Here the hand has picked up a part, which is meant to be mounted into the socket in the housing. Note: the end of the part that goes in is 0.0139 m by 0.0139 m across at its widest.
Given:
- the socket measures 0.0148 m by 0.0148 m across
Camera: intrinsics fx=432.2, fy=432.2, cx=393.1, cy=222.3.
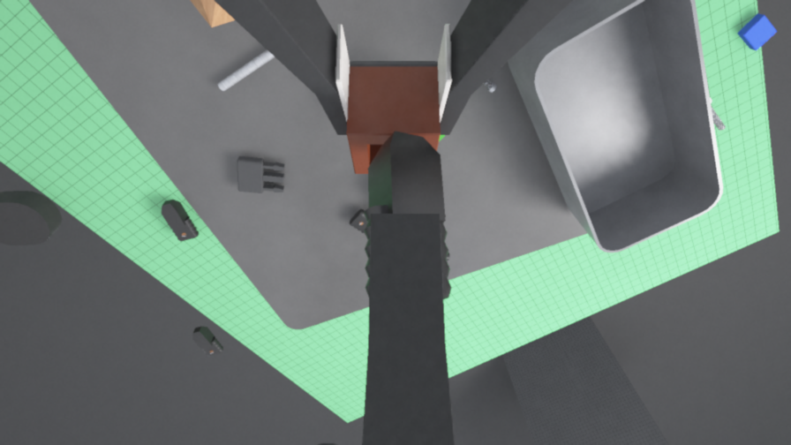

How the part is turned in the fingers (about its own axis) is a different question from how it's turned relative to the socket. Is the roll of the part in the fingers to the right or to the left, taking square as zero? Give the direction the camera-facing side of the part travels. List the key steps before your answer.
Across its tip, its midline runs from (388, 138) to (415, 143)
Square in the fingers, that would run from (387, 141) to (417, 140)
So it's rolled about 25° to the right
Answer: Right
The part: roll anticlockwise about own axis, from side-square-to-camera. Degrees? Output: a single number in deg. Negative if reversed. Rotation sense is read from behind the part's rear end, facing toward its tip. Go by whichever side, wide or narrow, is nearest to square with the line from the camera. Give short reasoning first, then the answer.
Across its tip, its midline runs from (388, 138) to (415, 143)
Square to the camera, that would run from (387, 141) to (417, 140)
So it's rolled about 28° clockwise
Answer: -28
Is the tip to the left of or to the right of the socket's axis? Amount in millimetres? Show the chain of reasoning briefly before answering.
Tip at (402, 140), socket at (393, 156)
Gap along the axis ≈ 2.1 mm
Pushed straight in, it lands at (402, 133)
Its miss has a component of 8.6 px to the right
Scale that way ≈ 3.61 px/mm
Offset = 8.6 / 3.61 = 2.4 mm
Answer: 2.4 mm right
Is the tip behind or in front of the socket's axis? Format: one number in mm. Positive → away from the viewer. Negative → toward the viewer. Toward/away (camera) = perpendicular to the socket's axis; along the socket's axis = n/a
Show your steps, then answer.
Tip at (402, 140), socket at (393, 156)
Gap along the axis ≈ 2.1 mm
Pushed straight in, it lands at (402, 133)
Its miss has a component of 22.4 px toward the viewer
Scale that way ≈ 1.74 px/mm
Offset = 22.4 / 1.74 = 12.9 mm
Answer: -12.9
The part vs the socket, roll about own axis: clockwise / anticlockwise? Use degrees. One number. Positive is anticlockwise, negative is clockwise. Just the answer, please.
-25
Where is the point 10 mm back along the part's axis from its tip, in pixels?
(403, 175)
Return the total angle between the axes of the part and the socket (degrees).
2
